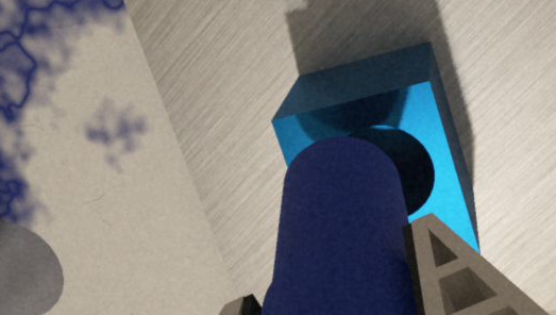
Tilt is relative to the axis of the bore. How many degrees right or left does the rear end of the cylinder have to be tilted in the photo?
9° left.
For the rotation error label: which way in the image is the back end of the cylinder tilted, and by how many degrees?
Right, 9°
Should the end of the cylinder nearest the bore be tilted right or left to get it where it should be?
right
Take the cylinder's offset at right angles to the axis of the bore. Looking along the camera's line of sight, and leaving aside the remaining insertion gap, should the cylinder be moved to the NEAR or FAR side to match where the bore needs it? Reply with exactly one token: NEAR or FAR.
FAR
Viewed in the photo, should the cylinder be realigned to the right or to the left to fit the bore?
Right
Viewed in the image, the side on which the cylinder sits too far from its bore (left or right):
Left
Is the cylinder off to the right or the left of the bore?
It's off to the left.
